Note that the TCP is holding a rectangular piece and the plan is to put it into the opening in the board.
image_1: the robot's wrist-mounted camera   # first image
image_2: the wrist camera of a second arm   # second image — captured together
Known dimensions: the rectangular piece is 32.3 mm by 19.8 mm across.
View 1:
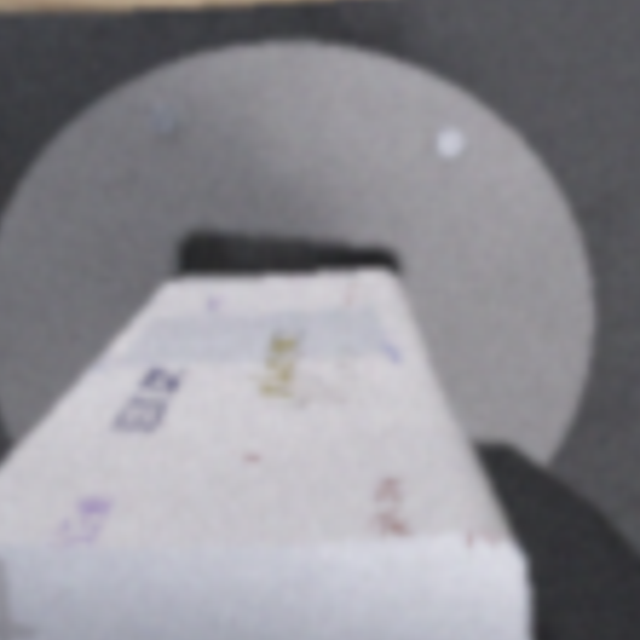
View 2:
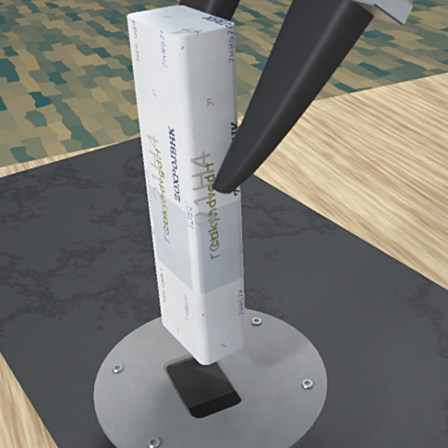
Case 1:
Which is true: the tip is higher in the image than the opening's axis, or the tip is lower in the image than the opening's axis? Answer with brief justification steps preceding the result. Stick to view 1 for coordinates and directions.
Tip at [282, 344], opening at [284, 305]
Gap along the axis ≈ 23.7 mm
Pushed straight in, it lands at [286, 317]
Its miss has a component of 12.4 px toward the bottom of the picture
Scale that way ≈ 6.08 px/mm
Offset = 12.4 / 6.08 = 2.0 mm
=> lower
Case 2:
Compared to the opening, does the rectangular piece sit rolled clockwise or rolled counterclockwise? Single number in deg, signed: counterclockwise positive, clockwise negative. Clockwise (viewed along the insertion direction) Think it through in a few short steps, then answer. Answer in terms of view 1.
Across its tip, its midline runs from [160, 348] to [404, 336]
Matched to the opening, that would run from [160, 331] to [404, 353]
So it's rolled about 9° counterclockwise
=> 9
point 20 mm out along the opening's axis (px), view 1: [280, 326]
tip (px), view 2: [203, 332]
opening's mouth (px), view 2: [202, 381]
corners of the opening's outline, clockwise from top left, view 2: [163, 364], [209, 348], [244, 400], [194, 418]
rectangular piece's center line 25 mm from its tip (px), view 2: [199, 278]
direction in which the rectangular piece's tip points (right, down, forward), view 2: [0.03, 0.86, 0.52]
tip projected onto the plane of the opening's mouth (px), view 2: [206, 379]
